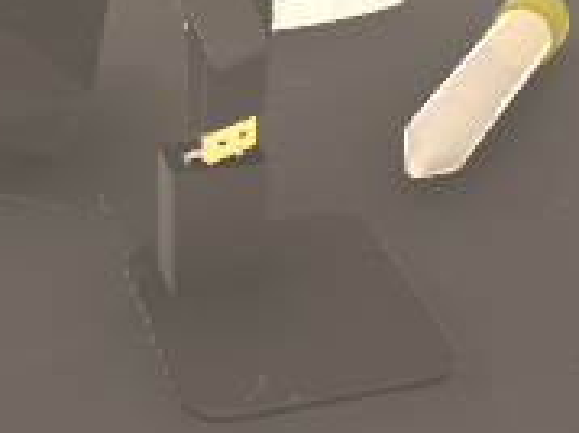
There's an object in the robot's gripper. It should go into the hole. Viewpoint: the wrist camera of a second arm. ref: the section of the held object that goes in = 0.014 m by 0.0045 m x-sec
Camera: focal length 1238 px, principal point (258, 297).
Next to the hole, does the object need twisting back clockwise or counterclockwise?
clockwise
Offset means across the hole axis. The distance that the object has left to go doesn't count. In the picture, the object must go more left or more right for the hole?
More left
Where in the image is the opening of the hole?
(213, 153)
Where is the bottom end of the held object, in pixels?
(225, 150)
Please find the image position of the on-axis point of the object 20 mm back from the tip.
(228, 74)
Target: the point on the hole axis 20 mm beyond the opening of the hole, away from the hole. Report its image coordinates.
(214, 76)
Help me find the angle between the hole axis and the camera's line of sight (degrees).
60°
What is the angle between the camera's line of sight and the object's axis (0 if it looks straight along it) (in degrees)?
58°
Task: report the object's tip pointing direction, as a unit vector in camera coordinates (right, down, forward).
[-0.05, 0.78, 0.63]
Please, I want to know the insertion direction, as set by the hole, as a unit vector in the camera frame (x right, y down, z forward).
[-0.04, 0.80, 0.60]
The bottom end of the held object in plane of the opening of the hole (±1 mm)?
Yes
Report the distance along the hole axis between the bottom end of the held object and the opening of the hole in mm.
0.3 mm
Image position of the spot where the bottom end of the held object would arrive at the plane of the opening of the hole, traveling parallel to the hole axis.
(225, 152)
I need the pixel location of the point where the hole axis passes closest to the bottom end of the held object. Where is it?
(213, 152)
